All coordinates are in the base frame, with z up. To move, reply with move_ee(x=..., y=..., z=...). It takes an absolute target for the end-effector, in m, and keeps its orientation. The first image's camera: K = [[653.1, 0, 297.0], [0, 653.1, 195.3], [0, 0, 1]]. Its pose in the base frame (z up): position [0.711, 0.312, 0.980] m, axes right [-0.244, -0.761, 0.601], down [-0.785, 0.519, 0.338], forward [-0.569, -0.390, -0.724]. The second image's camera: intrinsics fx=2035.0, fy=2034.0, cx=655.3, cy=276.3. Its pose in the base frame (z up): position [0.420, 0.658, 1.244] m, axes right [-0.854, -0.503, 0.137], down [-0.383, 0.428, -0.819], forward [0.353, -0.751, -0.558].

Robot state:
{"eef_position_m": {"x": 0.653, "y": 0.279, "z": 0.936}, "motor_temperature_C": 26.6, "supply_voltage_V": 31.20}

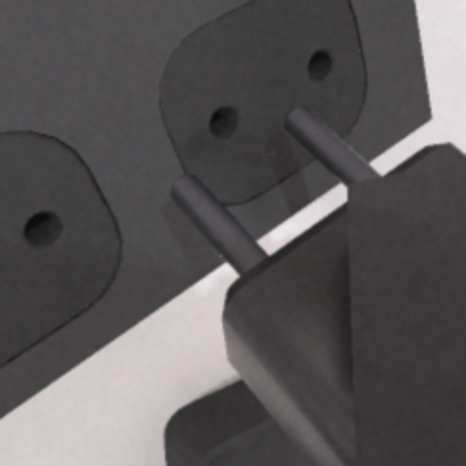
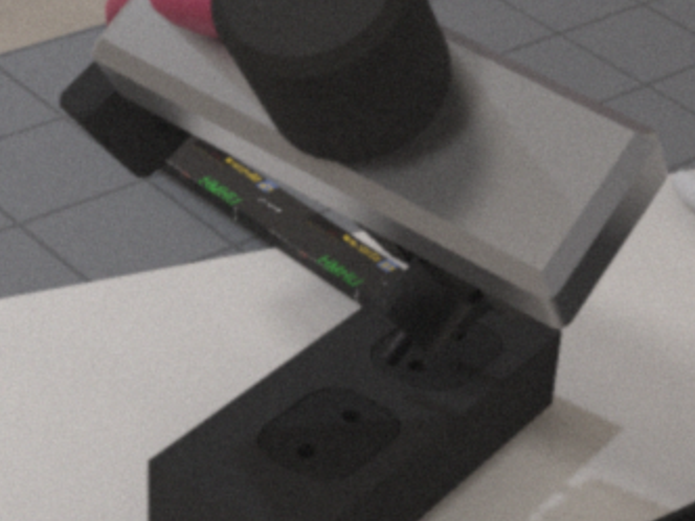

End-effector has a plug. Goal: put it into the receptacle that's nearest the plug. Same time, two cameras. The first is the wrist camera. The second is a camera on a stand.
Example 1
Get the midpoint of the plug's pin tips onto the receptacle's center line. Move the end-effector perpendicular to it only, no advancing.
move_ee(x=0.653, y=0.266, z=0.936)
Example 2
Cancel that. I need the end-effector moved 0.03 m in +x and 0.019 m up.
move_ee(x=0.683, y=0.279, z=0.955)
